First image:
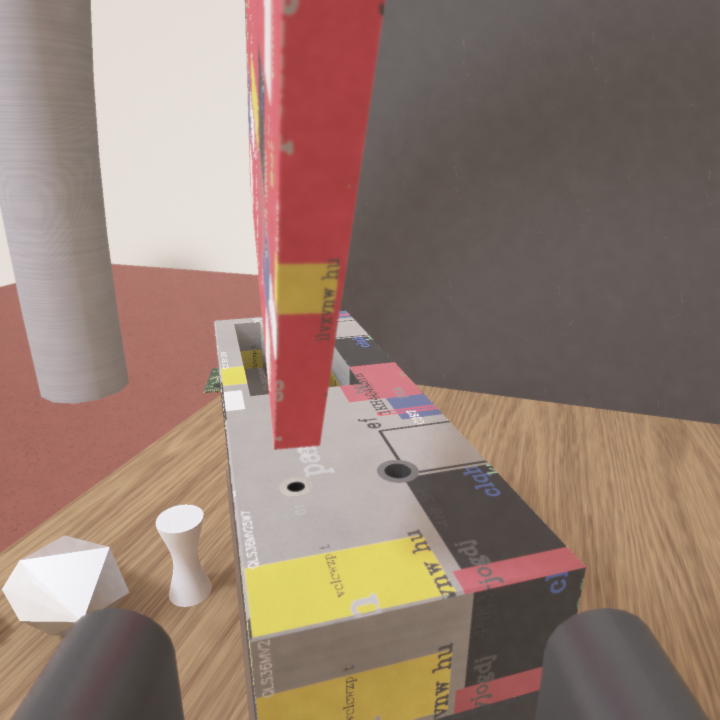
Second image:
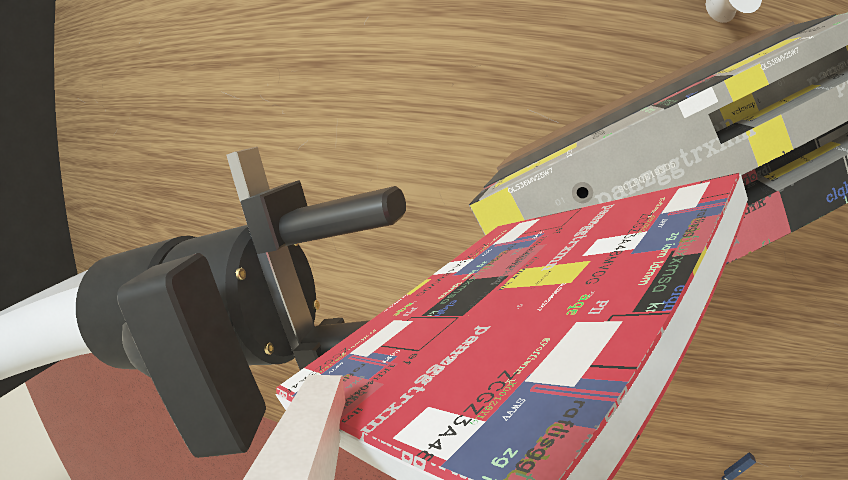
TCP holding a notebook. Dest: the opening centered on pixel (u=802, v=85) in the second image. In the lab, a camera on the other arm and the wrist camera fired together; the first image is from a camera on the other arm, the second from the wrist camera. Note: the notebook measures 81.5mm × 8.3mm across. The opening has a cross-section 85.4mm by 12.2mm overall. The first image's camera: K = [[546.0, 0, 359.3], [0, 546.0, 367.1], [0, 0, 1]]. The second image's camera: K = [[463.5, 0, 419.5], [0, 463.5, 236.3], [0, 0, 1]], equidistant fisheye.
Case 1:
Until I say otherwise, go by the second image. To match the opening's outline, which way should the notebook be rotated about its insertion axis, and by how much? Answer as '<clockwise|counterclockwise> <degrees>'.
counterclockwise 4
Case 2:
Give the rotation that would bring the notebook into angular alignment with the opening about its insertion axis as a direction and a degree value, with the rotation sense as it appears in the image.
anticlockwise 4 deg
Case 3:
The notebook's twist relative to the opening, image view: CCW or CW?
CW
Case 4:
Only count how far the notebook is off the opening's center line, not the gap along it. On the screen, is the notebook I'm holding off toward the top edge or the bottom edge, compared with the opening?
bottom
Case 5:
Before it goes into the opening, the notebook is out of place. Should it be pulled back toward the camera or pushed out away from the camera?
Pushed out
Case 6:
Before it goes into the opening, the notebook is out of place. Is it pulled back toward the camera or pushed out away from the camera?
Pulled back
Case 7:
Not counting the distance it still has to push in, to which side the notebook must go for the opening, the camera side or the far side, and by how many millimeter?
To the far side, 69.6 mm.
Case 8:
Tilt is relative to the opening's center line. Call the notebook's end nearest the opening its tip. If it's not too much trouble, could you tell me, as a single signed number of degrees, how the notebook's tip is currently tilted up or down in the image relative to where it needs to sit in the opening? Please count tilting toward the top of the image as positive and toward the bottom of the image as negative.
+19°
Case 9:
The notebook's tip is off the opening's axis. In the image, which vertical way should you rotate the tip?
Down
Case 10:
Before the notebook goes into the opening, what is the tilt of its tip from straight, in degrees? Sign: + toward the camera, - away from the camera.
-24°
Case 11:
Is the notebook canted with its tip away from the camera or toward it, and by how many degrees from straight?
Tip away from the camera, 24°
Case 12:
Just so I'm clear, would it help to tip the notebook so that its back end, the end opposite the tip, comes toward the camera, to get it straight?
No
